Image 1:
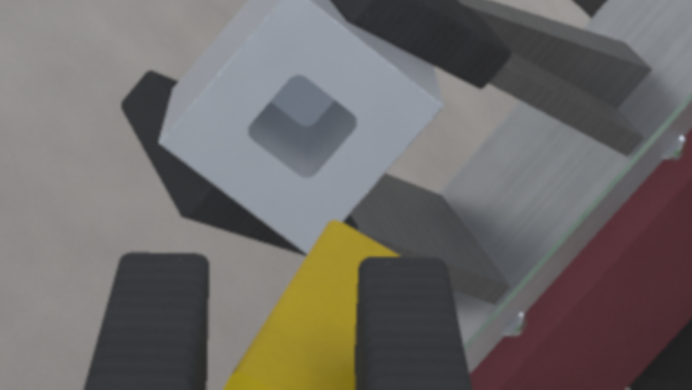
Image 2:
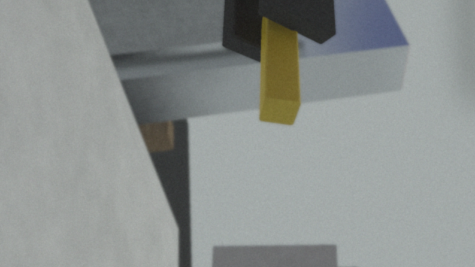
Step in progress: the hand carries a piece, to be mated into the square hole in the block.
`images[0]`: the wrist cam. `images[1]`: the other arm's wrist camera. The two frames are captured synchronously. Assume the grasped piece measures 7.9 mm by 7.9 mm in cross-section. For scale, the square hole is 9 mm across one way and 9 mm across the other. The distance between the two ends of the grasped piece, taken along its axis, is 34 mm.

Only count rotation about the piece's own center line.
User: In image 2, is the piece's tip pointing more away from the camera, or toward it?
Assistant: Toward

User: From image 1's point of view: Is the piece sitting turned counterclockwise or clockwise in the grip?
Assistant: Clockwise
